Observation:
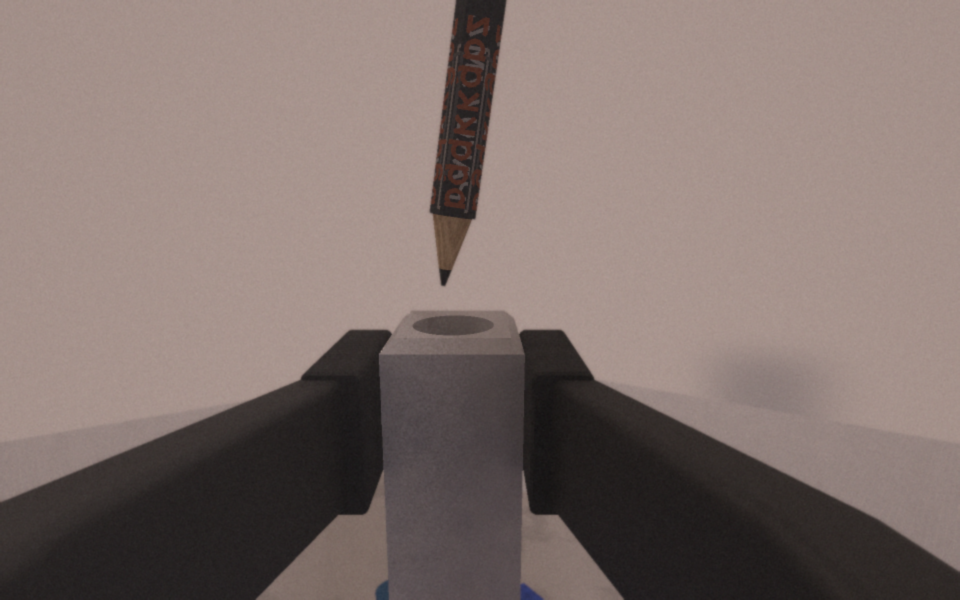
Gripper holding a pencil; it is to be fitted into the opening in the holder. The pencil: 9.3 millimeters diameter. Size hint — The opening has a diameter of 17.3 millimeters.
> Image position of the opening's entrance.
x=453, y=324
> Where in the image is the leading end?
x=443, y=285
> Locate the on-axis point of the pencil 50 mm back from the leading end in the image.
x=478, y=23
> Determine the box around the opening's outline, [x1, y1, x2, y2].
[412, 315, 493, 335]
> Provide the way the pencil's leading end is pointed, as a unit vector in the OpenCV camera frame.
[-0.14, 0.97, 0.18]
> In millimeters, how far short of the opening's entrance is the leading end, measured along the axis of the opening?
8.8 mm
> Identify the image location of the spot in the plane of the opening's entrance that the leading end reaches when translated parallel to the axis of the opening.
x=443, y=327
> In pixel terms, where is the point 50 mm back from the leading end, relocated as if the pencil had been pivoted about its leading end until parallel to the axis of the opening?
x=439, y=19
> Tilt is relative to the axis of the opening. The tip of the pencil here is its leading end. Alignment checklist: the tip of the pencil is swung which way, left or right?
left
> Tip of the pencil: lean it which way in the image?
Right
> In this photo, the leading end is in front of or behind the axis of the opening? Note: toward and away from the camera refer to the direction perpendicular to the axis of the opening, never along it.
in front
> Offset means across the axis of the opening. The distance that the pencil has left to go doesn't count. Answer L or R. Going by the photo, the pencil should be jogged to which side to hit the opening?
R
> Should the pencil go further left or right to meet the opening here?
right
